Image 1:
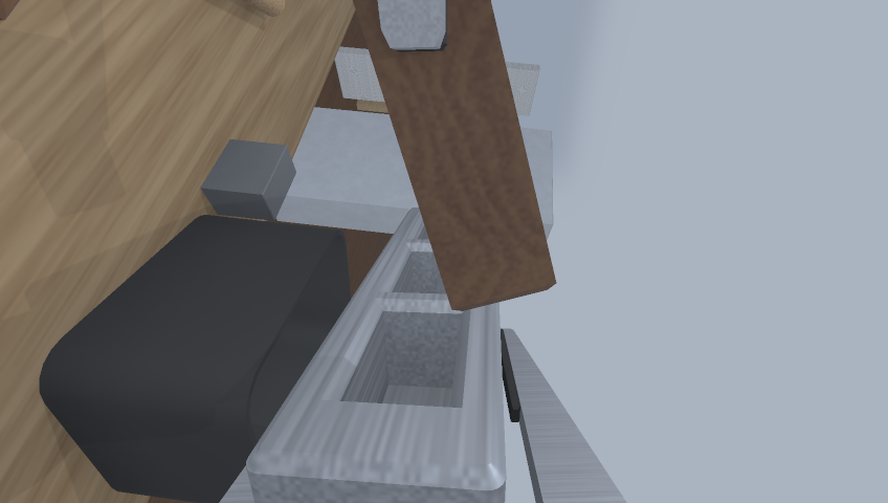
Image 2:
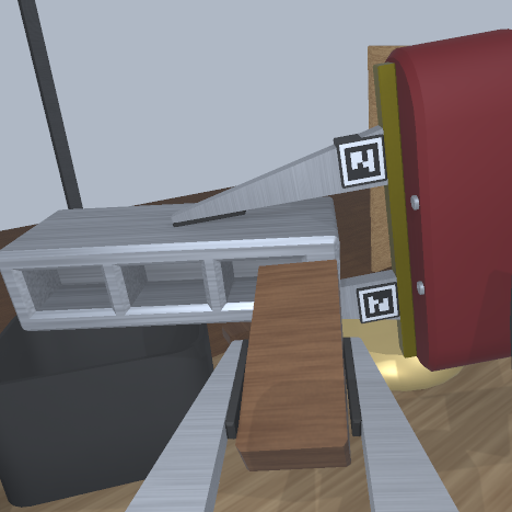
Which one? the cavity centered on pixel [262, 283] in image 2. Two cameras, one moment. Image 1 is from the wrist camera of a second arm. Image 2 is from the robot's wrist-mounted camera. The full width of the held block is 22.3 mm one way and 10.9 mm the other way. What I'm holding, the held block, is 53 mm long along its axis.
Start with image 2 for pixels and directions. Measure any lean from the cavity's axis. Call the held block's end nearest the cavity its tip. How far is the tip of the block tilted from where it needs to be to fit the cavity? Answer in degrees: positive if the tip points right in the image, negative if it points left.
-2°
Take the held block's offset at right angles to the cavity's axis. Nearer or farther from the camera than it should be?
nearer
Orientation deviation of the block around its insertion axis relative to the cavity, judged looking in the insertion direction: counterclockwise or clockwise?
counterclockwise
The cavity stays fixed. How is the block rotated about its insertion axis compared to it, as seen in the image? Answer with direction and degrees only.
counterclockwise 4 degrees
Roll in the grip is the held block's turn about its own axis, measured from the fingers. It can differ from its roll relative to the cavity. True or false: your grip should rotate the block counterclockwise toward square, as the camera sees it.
False
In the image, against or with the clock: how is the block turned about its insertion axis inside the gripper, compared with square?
against the clock
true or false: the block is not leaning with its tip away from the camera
true
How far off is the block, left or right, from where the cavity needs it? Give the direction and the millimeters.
11.5 mm right
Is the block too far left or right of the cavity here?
right
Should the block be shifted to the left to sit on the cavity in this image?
Yes
